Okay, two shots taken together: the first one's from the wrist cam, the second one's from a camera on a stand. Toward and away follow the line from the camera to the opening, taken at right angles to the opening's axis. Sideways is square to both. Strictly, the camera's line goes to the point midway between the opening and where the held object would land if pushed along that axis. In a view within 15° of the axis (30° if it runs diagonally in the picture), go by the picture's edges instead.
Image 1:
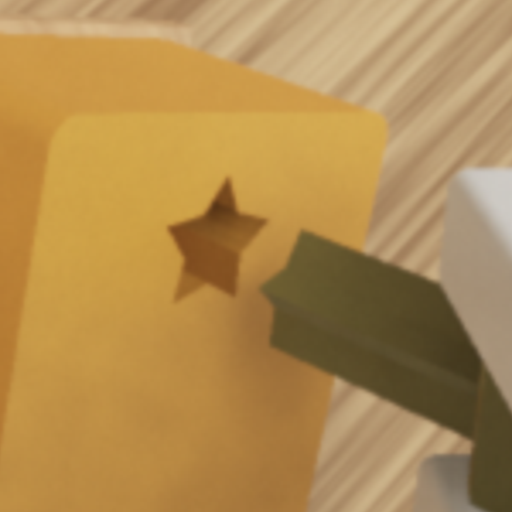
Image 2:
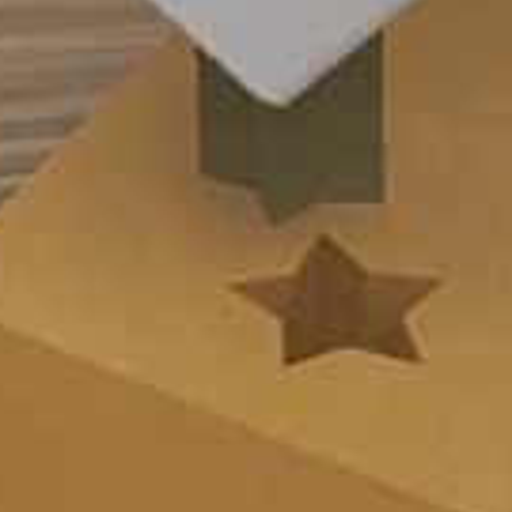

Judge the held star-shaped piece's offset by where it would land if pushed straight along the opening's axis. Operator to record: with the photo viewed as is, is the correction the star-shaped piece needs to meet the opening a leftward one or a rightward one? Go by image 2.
Rightward

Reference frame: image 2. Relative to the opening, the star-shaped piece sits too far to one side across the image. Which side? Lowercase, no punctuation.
left

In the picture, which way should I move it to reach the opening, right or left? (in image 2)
right

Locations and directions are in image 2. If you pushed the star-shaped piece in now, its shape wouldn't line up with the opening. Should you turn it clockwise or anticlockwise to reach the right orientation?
Turn it clockwise.

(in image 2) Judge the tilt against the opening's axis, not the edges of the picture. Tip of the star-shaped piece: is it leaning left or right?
Right.

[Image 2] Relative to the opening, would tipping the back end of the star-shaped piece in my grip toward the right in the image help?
Yes

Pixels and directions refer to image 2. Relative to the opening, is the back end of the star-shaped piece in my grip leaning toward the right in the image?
No

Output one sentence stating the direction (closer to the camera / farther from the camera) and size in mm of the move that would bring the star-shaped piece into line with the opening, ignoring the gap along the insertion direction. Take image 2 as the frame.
Move it 4 mm closer to the camera.

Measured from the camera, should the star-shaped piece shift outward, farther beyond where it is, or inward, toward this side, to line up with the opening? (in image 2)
Inward
